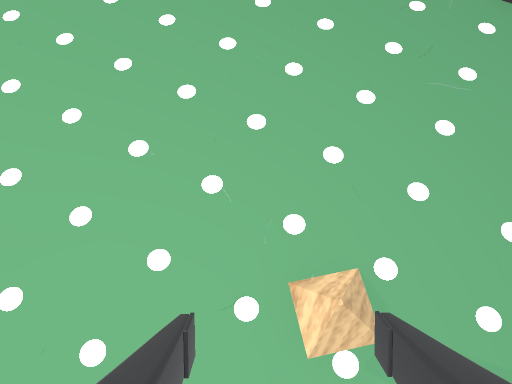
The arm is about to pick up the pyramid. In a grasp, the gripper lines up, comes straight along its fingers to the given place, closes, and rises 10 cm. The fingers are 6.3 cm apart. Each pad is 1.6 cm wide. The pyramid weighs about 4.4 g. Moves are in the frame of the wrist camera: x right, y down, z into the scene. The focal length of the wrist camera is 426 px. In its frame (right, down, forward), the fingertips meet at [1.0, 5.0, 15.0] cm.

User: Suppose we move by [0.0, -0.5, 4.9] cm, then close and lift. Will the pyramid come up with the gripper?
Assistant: No

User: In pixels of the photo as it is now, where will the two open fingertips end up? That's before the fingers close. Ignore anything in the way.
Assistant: [211, 288] and [346, 287]

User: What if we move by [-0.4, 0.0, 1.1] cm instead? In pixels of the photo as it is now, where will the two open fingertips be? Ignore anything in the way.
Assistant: [189, 324] and [356, 322]

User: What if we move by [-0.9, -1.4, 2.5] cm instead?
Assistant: [181, 280] and [335, 278]

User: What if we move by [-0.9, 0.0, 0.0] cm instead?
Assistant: [170, 334] and [350, 332]

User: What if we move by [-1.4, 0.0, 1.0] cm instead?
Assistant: [162, 324] and [329, 323]

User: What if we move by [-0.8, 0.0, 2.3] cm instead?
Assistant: [182, 314] and [337, 313]
